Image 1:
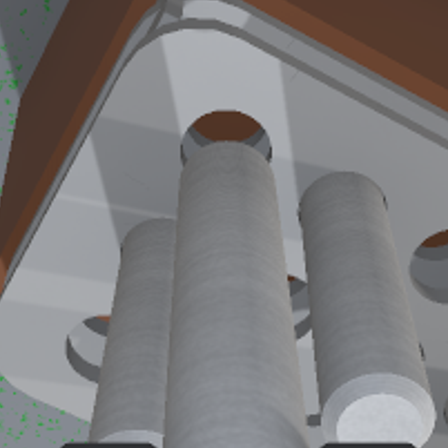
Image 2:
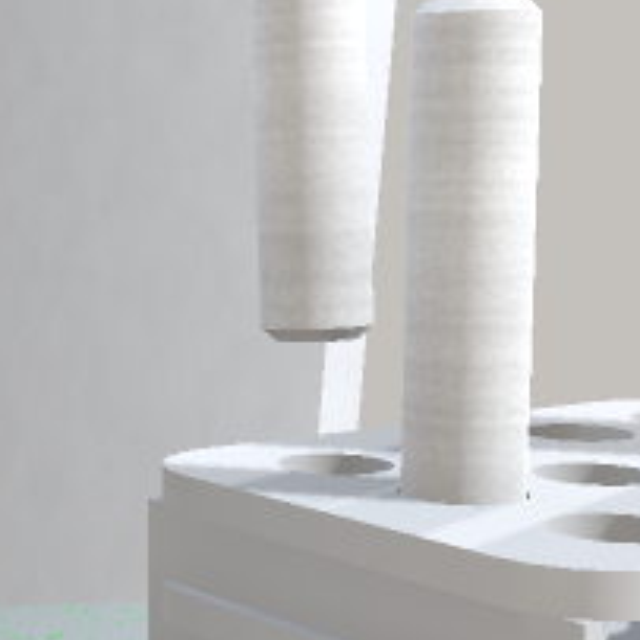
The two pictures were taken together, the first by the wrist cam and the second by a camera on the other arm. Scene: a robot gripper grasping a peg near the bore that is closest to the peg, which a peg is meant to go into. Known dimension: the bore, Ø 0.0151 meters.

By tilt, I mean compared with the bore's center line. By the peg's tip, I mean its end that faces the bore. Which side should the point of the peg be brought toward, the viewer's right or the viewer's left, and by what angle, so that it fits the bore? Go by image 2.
The viewer's left, 3°
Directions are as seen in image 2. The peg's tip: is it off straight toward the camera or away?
Toward, by 2°.
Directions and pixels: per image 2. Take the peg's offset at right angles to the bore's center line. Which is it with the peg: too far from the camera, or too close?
Too far from the camera, 1.2 mm.
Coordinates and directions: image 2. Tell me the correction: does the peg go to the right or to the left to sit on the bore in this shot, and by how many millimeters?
To the right, 2.4 millimeters
